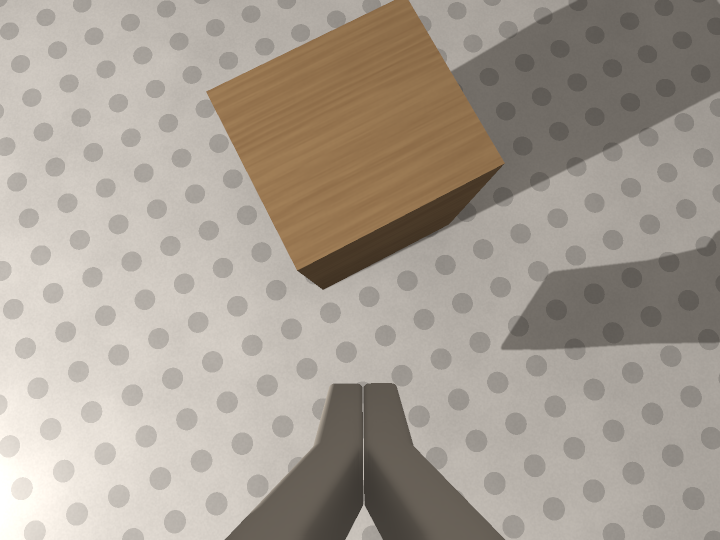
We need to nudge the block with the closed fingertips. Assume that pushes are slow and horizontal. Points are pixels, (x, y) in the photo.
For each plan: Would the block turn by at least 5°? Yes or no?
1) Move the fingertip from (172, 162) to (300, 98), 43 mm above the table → Yes
